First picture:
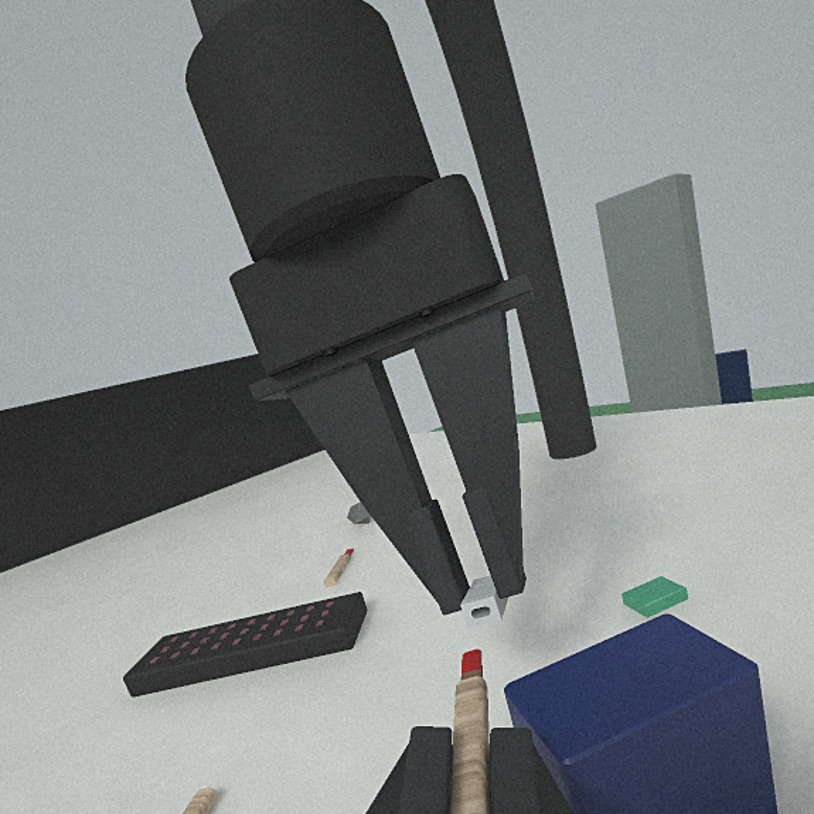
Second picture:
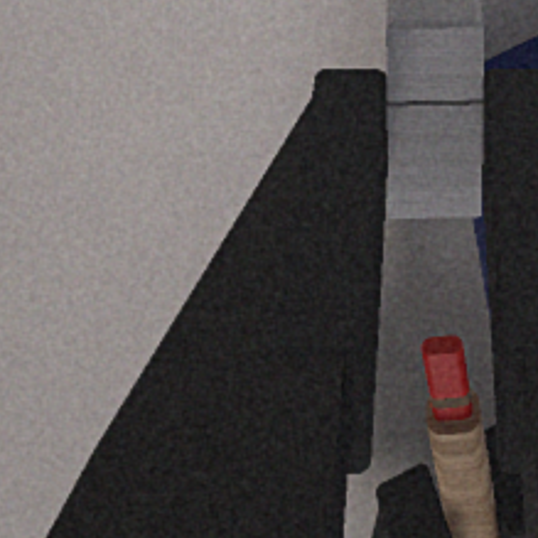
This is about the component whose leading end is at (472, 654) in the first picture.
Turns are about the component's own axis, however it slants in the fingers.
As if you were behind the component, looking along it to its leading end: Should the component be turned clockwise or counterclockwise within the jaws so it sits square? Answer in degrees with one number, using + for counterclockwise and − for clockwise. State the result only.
-20

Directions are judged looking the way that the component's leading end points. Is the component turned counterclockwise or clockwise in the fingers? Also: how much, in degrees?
Counterclockwise, 20 degrees

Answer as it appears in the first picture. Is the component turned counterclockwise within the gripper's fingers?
Yes

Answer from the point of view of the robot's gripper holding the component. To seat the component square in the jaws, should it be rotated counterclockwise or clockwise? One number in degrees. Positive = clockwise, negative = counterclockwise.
20
